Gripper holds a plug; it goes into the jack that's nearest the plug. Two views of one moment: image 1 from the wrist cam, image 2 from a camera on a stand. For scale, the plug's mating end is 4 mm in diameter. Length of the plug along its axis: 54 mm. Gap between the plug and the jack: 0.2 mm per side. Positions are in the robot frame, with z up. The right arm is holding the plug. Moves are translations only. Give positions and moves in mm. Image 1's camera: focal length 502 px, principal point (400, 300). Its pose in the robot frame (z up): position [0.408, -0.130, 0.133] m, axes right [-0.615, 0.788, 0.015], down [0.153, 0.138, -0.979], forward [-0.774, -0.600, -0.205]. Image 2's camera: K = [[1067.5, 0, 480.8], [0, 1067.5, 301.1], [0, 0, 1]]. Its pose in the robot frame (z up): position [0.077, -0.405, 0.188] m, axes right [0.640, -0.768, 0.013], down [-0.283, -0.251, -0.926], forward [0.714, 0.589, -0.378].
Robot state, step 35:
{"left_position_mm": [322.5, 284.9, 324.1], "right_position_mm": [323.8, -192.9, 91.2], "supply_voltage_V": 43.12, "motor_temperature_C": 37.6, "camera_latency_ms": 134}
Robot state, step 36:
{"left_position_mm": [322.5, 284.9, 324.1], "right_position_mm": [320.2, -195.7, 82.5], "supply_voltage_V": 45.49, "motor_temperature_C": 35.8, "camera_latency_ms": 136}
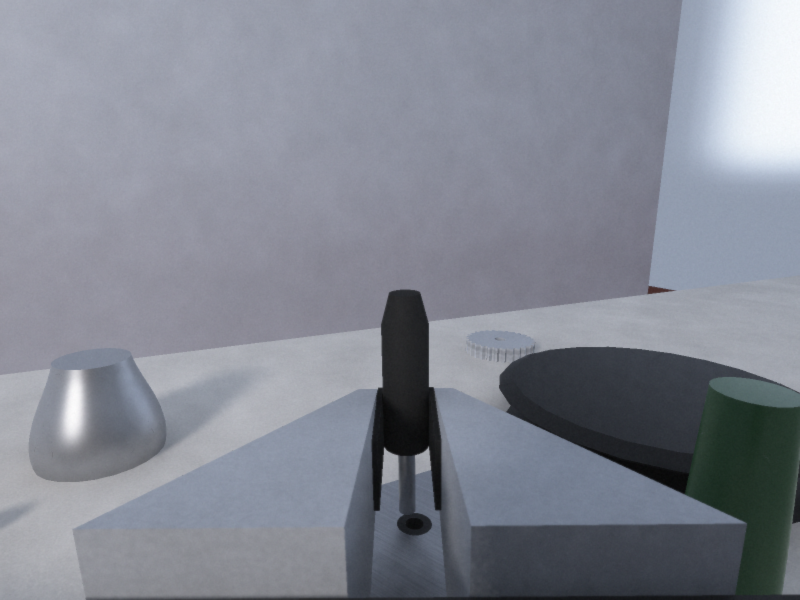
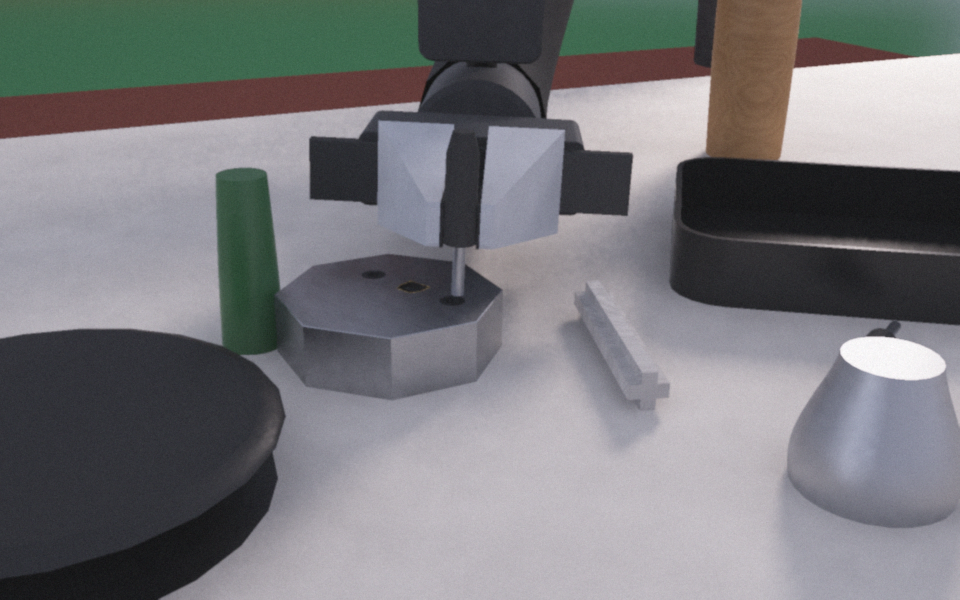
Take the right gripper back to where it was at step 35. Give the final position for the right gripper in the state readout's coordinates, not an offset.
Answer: [323.8, -192.9, 91.2]
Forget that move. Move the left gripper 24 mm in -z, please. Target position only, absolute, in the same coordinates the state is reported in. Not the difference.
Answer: [322.5, 284.9, 300.1]
